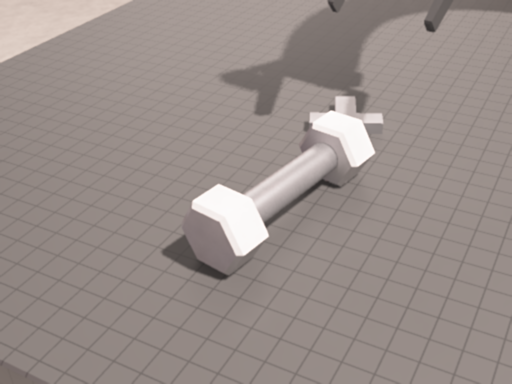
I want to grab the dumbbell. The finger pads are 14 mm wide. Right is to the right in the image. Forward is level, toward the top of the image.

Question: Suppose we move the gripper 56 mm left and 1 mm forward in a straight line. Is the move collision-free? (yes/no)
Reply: yes
